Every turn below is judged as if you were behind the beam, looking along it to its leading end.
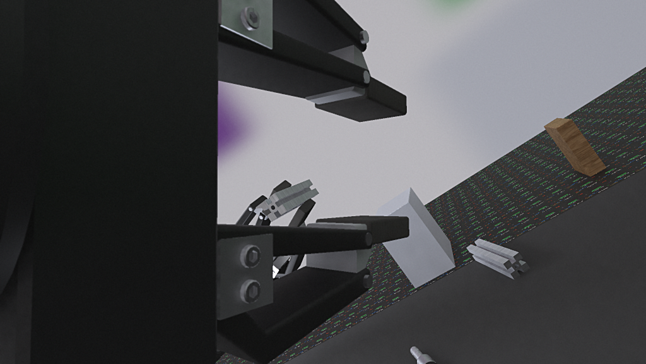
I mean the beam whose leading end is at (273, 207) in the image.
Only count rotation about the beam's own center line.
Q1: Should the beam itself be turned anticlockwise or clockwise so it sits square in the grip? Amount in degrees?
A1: clockwise, 19 degrees
